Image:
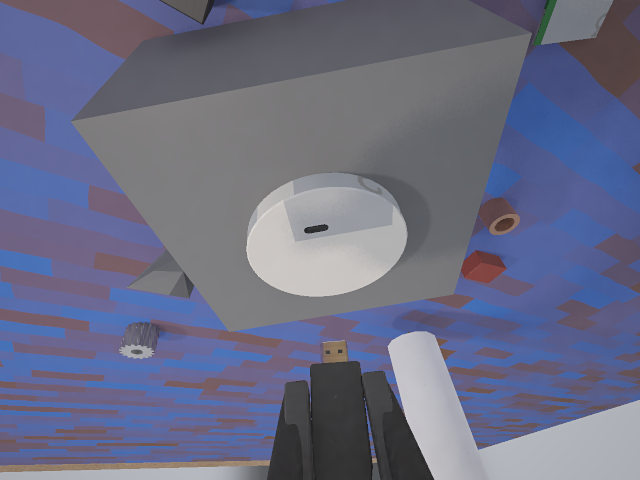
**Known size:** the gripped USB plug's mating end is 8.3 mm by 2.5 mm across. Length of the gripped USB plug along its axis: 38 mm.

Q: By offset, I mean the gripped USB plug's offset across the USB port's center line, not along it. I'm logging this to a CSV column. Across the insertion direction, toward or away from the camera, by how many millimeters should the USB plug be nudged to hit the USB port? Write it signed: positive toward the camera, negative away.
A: 7.5
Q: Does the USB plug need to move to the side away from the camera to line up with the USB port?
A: No
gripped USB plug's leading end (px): [333, 342]
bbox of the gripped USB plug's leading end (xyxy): [320, 340, 346, 344]
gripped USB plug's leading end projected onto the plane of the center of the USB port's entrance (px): [319, 242]
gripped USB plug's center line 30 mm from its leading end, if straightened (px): [350, 459]
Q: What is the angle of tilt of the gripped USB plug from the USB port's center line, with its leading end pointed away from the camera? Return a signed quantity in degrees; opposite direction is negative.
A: -3
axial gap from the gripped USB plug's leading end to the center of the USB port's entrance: 42.1 mm
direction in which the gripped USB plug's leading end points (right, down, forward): [-0.04, -0.76, 0.64]
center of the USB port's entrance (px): [316, 228]
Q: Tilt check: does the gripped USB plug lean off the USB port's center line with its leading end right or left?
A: right
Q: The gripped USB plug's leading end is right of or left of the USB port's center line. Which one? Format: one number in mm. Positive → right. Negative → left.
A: 0.4
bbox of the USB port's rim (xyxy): [304, 224, 327, 233]
